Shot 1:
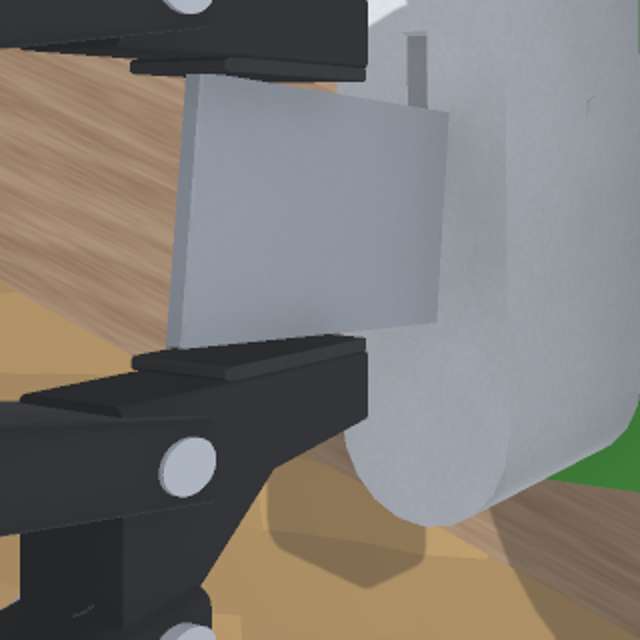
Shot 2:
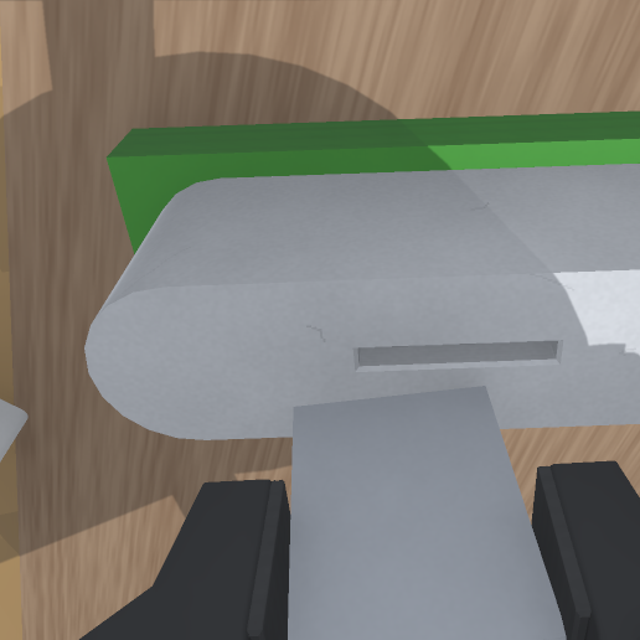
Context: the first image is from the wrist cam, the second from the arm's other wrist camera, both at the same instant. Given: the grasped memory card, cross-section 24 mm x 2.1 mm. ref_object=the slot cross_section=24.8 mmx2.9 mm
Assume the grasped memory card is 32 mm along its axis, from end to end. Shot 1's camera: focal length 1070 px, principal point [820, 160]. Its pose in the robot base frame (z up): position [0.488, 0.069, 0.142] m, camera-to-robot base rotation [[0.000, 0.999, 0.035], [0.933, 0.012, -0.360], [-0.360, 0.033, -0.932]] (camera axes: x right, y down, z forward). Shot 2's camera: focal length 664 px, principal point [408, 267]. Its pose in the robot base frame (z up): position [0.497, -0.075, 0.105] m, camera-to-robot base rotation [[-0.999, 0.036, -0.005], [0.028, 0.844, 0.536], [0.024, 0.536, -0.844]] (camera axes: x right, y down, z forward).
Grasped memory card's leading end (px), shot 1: [436, 216]
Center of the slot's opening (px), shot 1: [415, 141]
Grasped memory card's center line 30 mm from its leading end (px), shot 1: [203, 209]
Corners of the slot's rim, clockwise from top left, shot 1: [403, 36], [423, 35], [426, 246], [406, 245]
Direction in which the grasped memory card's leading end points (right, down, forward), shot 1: [0.35, 0.07, 0.93]
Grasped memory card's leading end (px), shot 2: [390, 401]
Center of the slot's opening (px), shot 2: [458, 356]
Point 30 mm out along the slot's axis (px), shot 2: [488, 582]
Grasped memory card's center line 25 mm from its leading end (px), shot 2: [418, 588]
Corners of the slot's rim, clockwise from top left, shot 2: [357, 350], [559, 343], [556, 361], [359, 369]
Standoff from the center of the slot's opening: 2.2 mm
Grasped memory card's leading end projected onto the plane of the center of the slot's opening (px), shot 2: [390, 388]
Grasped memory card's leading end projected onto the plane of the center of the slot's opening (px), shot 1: [450, 215]
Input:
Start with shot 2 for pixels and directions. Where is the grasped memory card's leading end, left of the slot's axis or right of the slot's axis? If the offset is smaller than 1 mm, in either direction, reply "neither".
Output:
Left
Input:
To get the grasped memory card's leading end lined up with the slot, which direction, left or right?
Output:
Right
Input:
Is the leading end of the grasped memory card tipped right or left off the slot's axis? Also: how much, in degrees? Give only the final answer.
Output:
Left, 6°
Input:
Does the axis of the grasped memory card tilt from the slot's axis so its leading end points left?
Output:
Yes
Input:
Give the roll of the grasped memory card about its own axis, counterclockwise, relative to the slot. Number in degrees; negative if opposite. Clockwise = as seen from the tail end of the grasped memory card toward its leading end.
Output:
0
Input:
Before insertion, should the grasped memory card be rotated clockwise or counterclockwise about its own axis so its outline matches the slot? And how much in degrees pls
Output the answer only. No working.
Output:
0°
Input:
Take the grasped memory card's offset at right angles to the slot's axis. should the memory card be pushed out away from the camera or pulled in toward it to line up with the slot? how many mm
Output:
pulled in toward the camera, 4.7 mm
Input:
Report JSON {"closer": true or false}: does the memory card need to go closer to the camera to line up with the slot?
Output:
{"closer": true}
